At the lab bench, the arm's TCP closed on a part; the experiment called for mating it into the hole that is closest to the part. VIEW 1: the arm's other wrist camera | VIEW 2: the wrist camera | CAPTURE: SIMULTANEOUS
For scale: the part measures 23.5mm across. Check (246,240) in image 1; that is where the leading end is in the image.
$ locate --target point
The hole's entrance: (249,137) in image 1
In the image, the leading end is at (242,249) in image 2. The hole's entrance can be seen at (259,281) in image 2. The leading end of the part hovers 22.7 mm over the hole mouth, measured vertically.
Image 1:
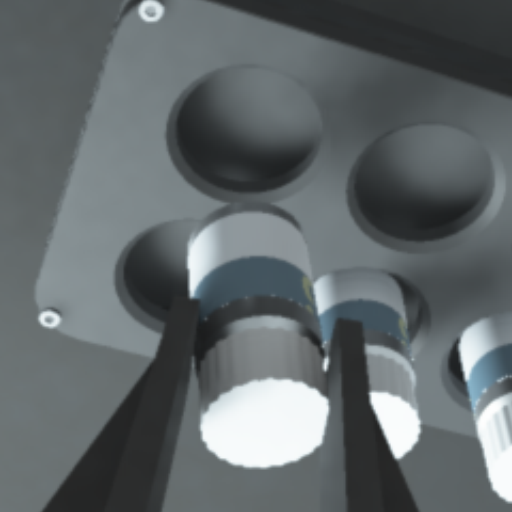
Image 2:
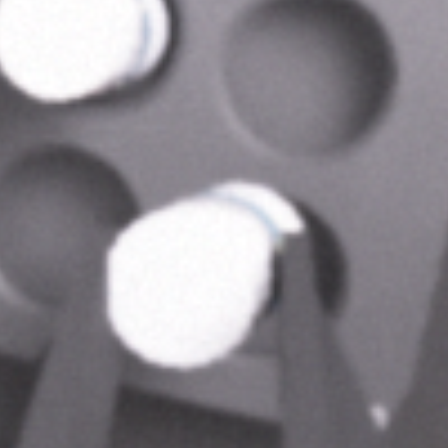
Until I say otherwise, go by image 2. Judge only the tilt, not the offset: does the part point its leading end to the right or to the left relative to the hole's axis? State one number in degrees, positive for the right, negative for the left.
5
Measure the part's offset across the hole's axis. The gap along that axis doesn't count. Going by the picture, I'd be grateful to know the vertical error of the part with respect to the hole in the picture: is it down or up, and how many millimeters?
Up, 11 mm
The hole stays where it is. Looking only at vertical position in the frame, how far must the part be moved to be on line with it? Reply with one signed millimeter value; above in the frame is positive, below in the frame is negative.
-11 mm
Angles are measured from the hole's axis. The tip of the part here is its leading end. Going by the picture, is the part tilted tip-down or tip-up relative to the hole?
tip-down
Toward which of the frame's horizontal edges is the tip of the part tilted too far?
Toward the bottom edge
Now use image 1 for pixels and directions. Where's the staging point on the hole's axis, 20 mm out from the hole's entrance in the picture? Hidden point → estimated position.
(248,189)
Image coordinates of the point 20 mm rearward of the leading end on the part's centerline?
(254,309)
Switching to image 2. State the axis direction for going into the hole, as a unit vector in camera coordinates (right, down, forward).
[0.08, -0.03, 1.00]
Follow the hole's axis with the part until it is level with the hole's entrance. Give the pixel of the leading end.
(254,228)
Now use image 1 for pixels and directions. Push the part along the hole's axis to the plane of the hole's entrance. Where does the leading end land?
(247,178)
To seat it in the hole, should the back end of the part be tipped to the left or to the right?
left
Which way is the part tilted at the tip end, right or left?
Left
